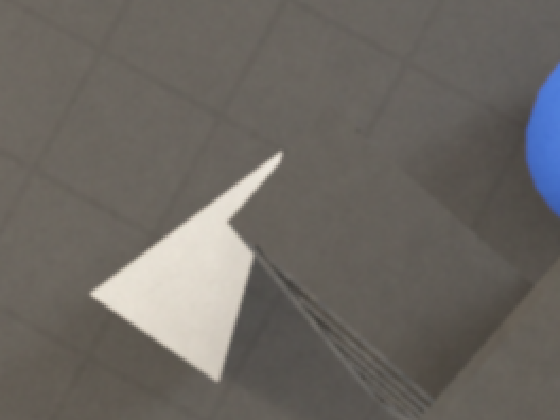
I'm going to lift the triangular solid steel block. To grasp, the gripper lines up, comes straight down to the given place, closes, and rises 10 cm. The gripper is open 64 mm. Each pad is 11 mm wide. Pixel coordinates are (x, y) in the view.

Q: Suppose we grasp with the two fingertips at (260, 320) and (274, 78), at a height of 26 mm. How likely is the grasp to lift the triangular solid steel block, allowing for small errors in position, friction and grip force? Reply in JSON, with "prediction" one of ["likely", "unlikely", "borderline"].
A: {"prediction": "borderline"}
